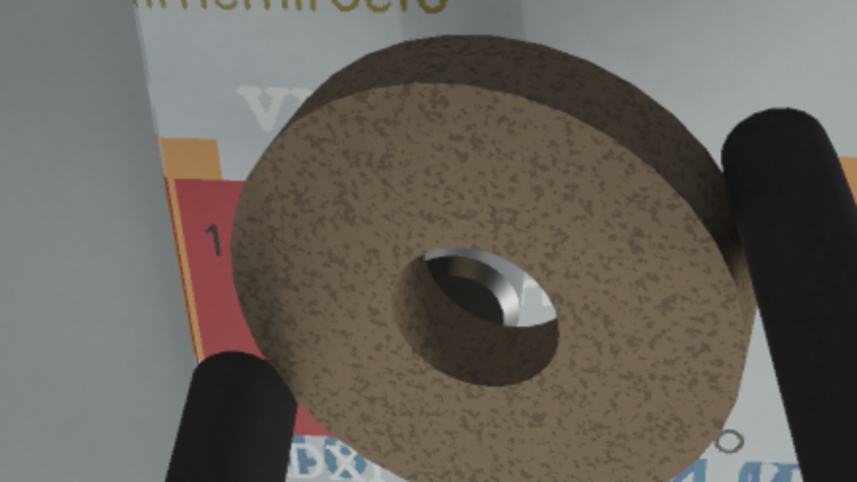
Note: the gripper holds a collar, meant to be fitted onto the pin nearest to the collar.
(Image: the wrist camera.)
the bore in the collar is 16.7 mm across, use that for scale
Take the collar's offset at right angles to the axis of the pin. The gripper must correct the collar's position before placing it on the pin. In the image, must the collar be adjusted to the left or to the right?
To the left

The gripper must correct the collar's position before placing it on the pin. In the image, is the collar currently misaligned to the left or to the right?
To the right

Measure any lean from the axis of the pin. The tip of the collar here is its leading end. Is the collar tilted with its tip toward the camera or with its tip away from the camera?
It's tilted 4° with its tip toward the camera.

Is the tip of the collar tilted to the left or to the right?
The tip is tilted to the right.

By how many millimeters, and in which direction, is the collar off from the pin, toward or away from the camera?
13 mm toward the camera

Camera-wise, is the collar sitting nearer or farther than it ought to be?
nearer

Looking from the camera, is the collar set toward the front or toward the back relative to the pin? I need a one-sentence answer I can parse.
It is set toward the front.
